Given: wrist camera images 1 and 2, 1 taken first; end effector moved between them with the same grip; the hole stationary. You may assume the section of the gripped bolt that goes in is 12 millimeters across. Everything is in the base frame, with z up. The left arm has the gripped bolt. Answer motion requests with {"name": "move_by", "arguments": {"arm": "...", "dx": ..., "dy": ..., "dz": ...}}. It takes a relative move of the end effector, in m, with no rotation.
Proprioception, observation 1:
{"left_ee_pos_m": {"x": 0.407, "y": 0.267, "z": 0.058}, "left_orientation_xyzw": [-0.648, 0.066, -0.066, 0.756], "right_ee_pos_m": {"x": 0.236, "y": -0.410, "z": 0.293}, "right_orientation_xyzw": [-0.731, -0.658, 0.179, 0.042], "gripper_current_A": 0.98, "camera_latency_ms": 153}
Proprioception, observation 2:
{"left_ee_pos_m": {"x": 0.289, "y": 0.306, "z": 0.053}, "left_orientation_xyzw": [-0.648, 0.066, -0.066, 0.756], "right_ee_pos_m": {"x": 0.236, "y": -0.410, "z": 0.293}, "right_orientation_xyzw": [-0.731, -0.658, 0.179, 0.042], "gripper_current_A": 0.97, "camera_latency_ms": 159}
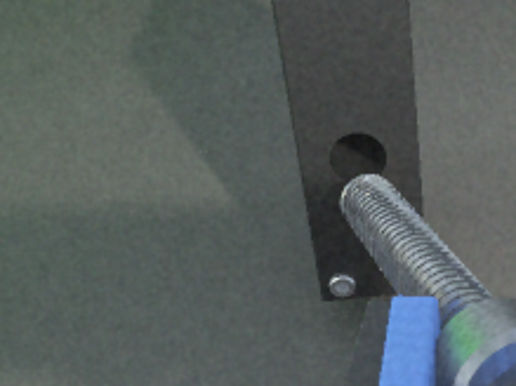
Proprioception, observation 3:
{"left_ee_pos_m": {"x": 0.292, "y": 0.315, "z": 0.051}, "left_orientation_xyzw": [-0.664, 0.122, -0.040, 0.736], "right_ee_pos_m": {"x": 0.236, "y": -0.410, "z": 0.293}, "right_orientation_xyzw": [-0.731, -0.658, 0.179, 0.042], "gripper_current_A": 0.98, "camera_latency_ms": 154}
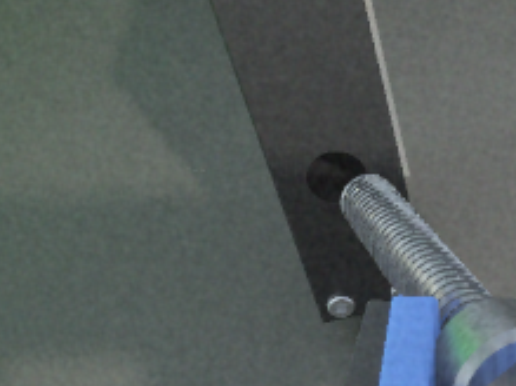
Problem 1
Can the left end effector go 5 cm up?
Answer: {"name": "move_by", "arguments": {"arm": "left", "dx": 0.000, "dy": 0.000, "dz": 0.050}}

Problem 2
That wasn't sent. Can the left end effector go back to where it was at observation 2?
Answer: {"name": "move_by", "arguments": {"arm": "left", "dx": -0.003, "dy": -0.009, "dz": 0.002}}
